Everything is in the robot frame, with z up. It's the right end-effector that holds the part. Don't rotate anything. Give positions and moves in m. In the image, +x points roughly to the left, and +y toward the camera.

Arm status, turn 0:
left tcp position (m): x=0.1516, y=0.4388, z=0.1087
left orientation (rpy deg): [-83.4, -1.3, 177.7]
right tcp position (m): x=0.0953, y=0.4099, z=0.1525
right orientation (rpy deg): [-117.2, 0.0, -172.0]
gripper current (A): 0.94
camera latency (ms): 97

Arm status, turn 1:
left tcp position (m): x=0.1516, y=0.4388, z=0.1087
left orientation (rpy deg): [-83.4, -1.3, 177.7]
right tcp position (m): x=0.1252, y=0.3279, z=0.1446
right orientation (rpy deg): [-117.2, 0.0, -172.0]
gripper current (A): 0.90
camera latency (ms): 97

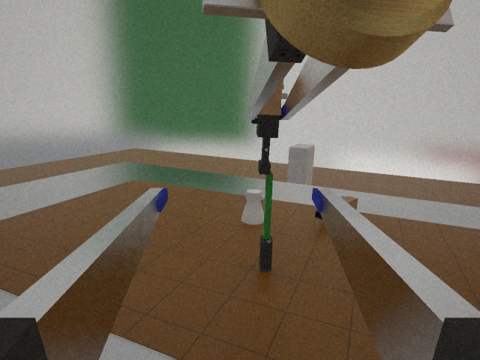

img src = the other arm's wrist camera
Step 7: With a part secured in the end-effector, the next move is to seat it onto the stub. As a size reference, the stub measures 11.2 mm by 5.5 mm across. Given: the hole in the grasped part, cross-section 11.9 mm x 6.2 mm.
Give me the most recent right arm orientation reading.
[-117.2, 0.0, -172.0]
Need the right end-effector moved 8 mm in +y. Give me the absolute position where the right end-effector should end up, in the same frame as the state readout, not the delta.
x=0.1252, y=0.3359, z=0.1446
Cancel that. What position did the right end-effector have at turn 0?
x=0.0953, y=0.4099, z=0.1525
